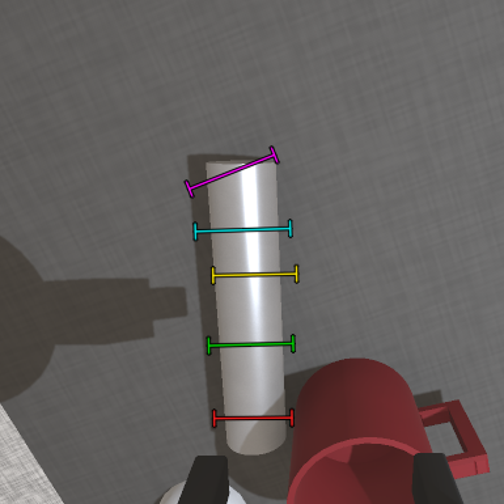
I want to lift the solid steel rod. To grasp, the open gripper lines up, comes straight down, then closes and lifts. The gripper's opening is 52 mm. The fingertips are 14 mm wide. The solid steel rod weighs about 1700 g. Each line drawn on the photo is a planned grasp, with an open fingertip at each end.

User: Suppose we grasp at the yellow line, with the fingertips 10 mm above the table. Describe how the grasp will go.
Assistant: It swings in the fingers, since they grip too far from its center of mass.
